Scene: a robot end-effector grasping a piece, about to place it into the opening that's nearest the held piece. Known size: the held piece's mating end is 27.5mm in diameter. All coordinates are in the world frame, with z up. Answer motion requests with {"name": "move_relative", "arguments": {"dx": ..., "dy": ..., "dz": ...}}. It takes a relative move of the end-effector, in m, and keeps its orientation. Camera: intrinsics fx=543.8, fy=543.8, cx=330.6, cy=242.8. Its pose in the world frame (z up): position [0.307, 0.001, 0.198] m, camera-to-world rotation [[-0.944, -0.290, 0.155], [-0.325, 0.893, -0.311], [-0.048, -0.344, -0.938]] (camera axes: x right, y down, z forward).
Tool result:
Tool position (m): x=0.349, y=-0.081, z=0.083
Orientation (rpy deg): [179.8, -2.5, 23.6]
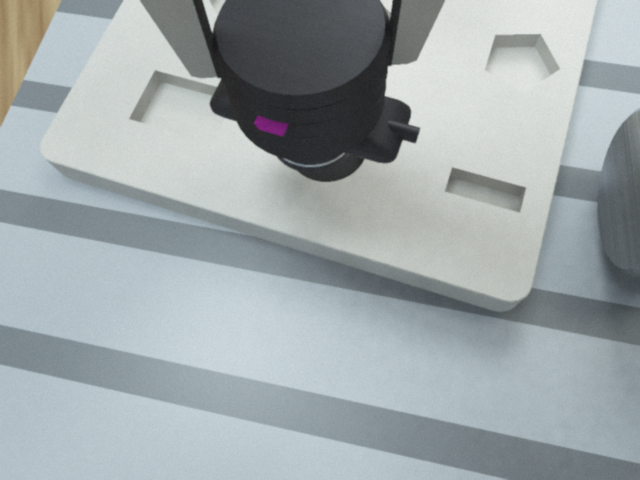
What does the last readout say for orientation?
[179.8, -2.5, 23.6]
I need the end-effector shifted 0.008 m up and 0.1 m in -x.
{"name": "move_relative", "arguments": {"dx": -0.100, "dy": 0.000, "dz": 0.008}}
